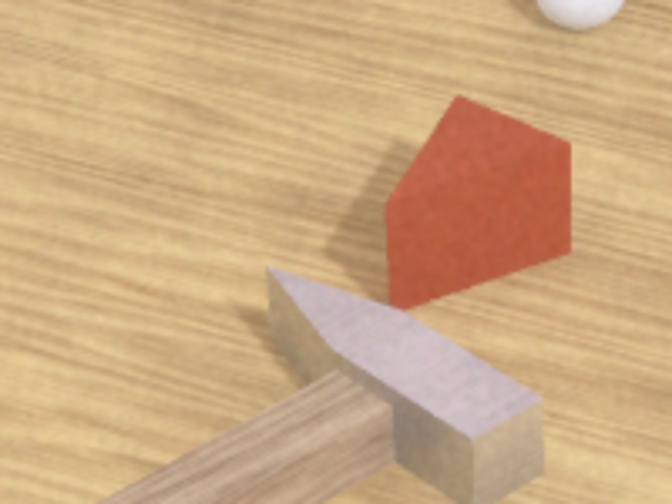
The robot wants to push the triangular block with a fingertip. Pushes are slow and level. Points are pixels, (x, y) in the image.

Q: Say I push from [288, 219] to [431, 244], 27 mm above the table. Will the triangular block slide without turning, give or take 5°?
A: No.
